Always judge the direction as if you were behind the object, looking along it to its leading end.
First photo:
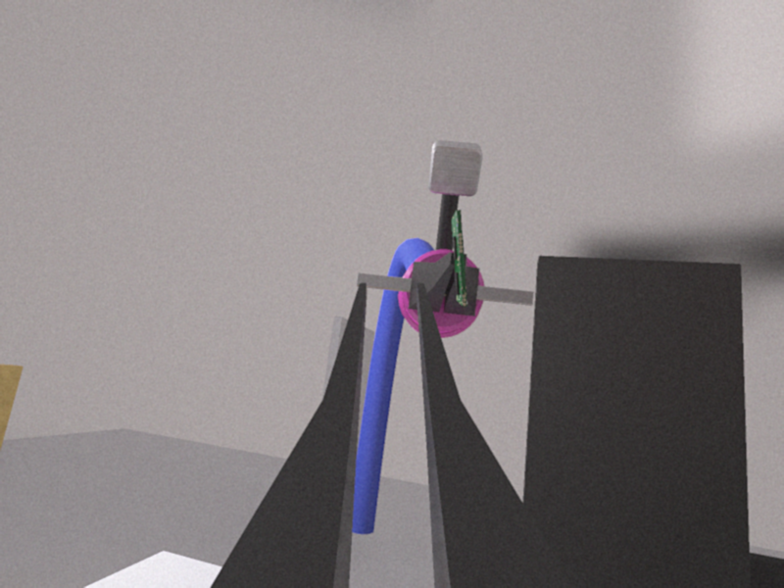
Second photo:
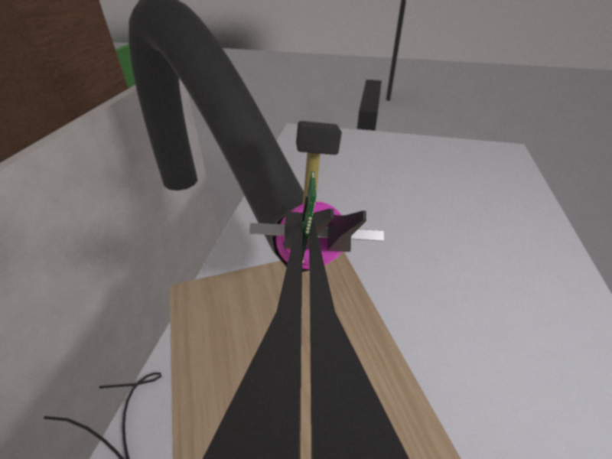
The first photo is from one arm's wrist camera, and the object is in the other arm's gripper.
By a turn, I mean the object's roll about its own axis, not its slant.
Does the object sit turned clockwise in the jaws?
yes
